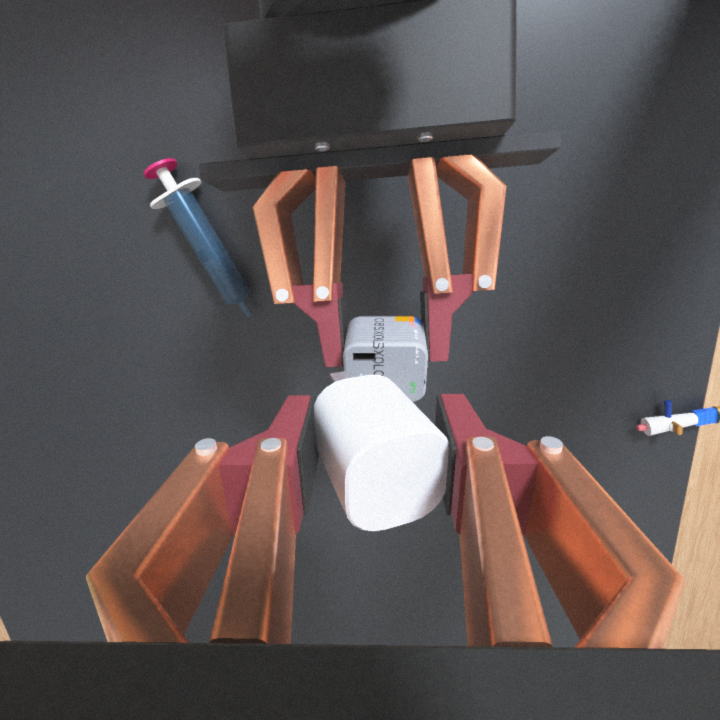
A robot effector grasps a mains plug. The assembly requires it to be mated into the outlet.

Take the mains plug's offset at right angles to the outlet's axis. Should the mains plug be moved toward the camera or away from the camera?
toward the camera
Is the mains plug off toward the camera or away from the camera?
away from the camera
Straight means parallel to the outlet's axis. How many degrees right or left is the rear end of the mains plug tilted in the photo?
22° right.
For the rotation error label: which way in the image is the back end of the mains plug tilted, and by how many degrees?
Right, 22°
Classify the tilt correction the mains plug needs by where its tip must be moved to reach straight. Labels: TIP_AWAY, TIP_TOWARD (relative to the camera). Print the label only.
TIP_TOWARD
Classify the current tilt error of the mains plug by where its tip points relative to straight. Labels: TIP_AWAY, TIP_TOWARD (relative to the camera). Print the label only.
TIP_AWAY
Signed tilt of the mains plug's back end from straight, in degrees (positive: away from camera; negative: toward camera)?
-13°
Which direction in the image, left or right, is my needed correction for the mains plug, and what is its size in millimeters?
Right, 8.4 mm
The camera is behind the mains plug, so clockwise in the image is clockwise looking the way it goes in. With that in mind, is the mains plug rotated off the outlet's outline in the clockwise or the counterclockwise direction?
It's rotated off in the clockwise direction.
